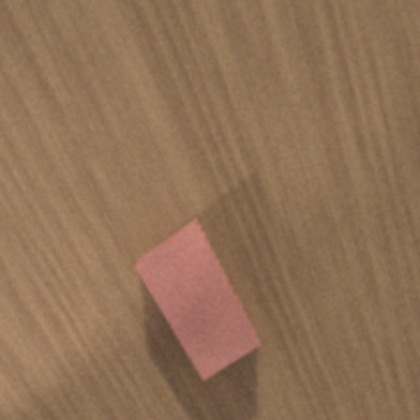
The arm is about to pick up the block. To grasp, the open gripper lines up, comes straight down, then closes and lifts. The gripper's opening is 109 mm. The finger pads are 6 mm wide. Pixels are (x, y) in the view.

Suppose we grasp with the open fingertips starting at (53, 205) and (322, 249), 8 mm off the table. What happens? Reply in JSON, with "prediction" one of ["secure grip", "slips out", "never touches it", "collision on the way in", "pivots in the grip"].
{"prediction": "slips out"}
